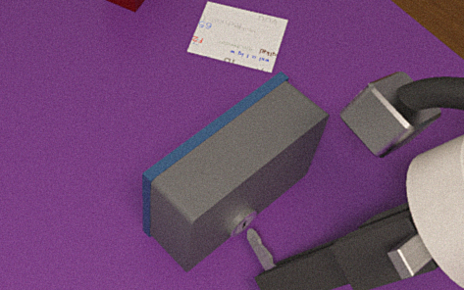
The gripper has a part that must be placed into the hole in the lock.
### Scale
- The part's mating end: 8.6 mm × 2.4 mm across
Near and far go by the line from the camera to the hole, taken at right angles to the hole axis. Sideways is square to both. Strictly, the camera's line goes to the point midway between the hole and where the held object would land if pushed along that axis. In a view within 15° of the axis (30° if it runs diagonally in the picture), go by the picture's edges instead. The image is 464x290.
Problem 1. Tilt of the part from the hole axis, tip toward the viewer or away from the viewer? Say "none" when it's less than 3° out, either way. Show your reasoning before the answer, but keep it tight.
If it were straight, the part would be seen about 77° from end-on
It's seen about 69° from end-on
Its tail end leans 77 - 69 = 8° toward the viewer, so its tip points away from the viewer
So: away
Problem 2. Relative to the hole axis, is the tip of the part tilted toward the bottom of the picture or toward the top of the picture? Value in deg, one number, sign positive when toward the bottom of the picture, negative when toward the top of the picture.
-16
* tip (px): (249, 229)
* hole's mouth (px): (244, 224)
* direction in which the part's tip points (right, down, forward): [-0.36, -0.76, 0.54]
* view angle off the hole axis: 76°
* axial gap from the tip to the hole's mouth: 4.7 mm
